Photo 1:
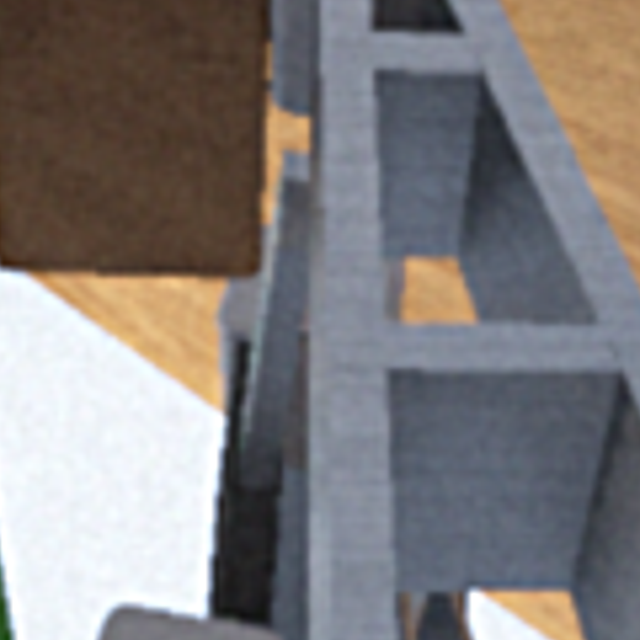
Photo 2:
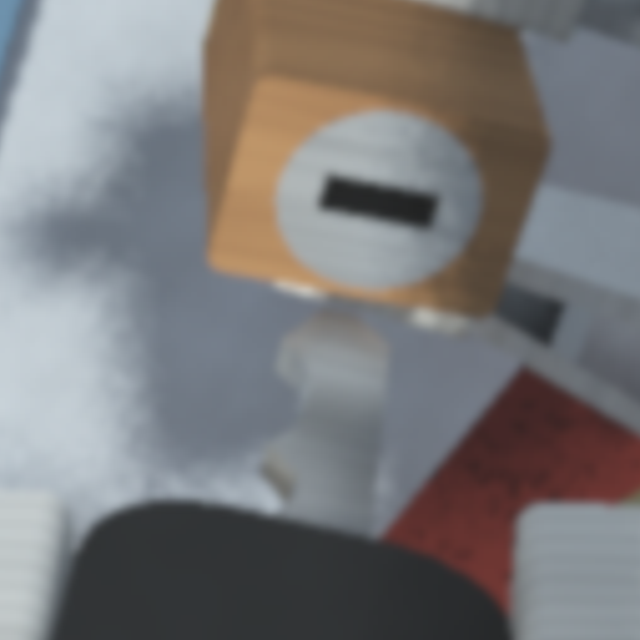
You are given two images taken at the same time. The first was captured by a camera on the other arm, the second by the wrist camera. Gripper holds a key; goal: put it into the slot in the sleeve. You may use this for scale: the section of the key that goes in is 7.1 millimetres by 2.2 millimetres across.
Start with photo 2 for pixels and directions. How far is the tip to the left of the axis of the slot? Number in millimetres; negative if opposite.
4

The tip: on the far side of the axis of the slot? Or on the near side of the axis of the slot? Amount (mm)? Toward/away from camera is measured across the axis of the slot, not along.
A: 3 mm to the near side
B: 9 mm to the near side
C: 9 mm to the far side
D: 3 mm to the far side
C

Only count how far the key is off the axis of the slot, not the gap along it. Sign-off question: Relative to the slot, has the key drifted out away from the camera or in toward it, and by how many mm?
Out away from the camera, 9 mm

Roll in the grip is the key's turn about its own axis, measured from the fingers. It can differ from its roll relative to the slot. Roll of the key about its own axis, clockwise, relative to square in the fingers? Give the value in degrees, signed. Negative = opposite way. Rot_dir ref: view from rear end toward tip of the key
13

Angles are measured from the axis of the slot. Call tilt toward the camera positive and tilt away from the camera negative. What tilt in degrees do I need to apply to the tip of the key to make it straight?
+7°

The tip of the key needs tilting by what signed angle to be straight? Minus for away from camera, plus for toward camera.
+7°
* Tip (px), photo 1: (303, 165)
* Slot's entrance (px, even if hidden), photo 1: (133, 161)
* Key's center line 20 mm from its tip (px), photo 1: (268, 379)
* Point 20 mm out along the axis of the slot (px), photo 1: (135, 415)
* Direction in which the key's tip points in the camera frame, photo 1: [0.09, -0.74, -0.67]
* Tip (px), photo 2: (335, 325)
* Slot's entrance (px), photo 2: (378, 201)
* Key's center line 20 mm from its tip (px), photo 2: (312, 484)
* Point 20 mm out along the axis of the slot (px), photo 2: (407, 381)
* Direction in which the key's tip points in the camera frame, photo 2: [0.04, -0.56, 0.83]
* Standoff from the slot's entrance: 0 mm
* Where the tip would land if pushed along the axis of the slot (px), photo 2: (335, 322)
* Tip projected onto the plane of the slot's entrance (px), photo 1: (303, 161)

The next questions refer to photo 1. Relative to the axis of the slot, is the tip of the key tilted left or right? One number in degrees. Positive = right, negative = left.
4

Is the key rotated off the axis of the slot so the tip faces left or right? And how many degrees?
4 degrees right
